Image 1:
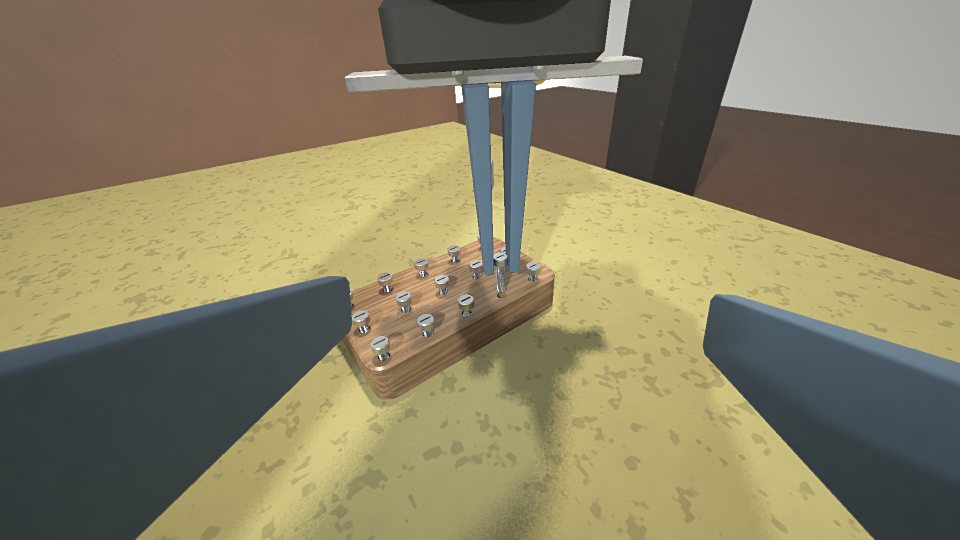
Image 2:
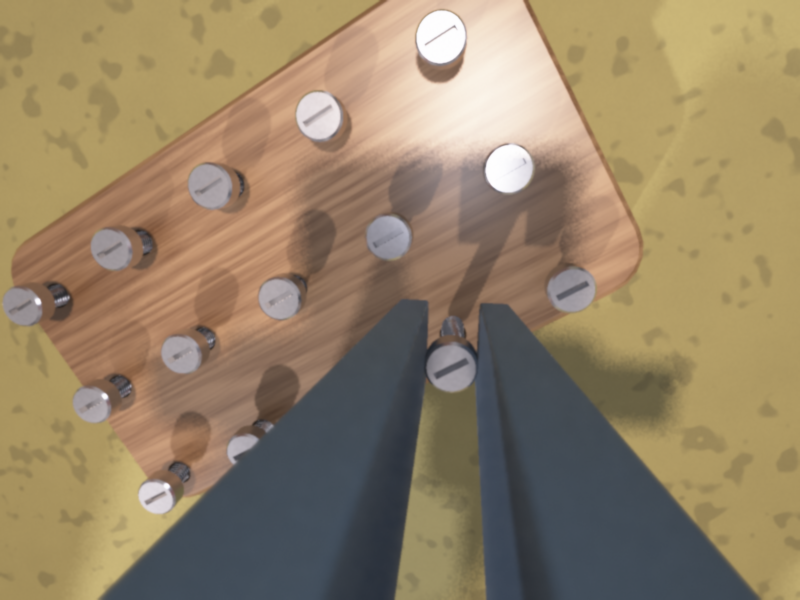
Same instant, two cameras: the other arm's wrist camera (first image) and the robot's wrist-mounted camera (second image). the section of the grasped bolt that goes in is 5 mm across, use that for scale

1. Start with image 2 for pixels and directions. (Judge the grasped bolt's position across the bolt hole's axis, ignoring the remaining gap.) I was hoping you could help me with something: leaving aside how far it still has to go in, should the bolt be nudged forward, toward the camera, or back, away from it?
back
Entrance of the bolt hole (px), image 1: (501, 295)
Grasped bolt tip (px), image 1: (500, 290)
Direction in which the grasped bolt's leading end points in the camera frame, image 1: [0.04, 0.82, 0.58]
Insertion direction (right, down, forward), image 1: [0.04, 0.82, 0.58]
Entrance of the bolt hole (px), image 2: (452, 334)
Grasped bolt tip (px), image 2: (452, 326)
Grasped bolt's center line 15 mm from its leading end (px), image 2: (451, 349)
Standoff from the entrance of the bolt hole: 2 mm
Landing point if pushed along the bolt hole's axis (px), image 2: (453, 323)
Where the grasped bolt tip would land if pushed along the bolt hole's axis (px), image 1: (501, 292)
